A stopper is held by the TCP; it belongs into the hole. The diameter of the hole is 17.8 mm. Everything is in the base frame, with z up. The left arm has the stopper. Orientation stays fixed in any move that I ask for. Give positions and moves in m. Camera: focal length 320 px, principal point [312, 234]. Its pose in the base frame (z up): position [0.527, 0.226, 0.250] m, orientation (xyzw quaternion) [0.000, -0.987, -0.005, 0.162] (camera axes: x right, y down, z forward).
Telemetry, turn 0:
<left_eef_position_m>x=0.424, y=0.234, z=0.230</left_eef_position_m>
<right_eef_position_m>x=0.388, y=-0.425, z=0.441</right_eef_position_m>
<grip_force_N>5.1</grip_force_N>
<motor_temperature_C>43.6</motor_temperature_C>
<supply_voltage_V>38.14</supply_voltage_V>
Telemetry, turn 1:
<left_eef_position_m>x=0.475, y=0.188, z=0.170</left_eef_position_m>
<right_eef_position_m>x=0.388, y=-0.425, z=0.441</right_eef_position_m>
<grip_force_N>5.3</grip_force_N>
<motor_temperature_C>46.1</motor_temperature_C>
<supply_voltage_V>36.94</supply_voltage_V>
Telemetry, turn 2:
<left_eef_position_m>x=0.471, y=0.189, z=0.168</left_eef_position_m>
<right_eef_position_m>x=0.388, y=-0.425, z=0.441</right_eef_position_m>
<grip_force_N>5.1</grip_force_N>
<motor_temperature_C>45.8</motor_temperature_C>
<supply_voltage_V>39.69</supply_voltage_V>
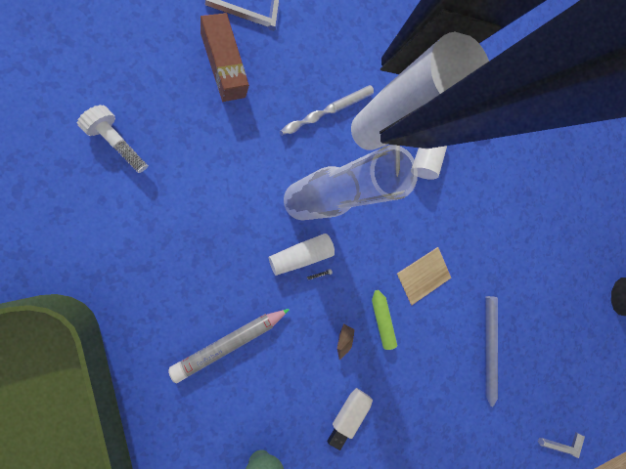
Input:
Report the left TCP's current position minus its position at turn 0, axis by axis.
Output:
x=0.047, y=-0.045, z=-0.062
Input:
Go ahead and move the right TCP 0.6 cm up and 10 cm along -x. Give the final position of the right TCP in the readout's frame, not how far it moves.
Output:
x=0.288, y=-0.425, z=0.447
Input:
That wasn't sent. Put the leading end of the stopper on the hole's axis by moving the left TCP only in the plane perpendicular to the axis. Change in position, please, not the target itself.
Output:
x=-0.013, y=0.014, z=0.000
